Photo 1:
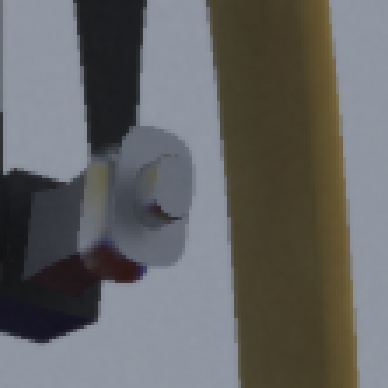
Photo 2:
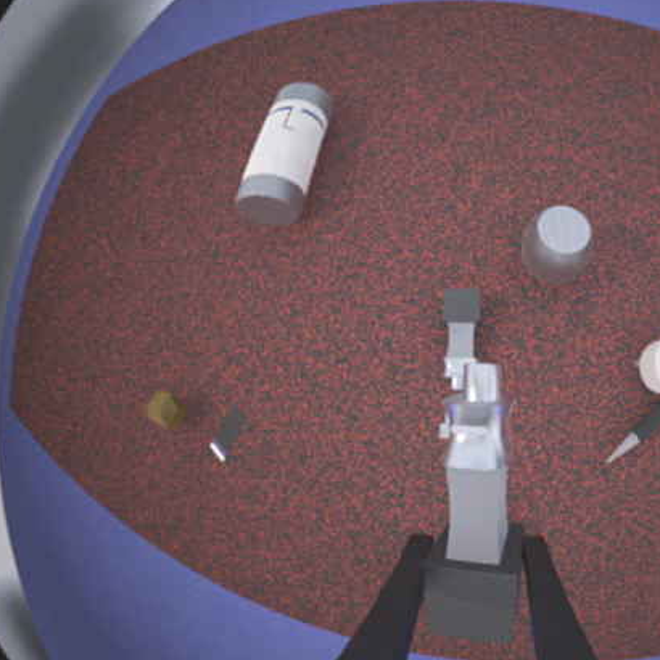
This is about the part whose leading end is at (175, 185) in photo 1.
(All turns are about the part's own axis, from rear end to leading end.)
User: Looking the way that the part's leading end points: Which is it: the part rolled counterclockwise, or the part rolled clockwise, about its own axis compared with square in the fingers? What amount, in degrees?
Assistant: Counterclockwise, 9°

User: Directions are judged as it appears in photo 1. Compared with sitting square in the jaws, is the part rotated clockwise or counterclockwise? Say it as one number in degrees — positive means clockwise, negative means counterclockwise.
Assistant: 9
